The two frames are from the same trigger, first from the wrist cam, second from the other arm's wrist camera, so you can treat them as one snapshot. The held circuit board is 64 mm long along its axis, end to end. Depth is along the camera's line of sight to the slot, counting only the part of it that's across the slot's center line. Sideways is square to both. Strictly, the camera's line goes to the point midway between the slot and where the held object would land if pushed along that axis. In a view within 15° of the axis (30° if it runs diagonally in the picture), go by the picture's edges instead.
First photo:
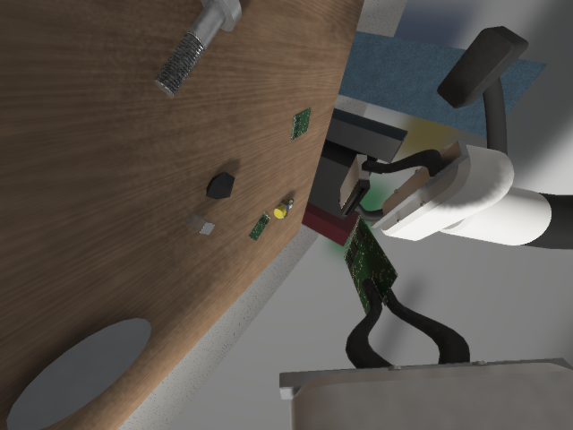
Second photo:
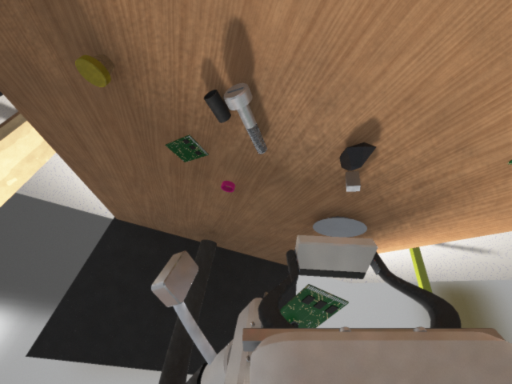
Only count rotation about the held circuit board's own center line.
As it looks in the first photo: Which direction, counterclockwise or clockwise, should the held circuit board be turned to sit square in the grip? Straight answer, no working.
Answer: Counterclockwise
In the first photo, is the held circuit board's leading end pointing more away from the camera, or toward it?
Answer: Away
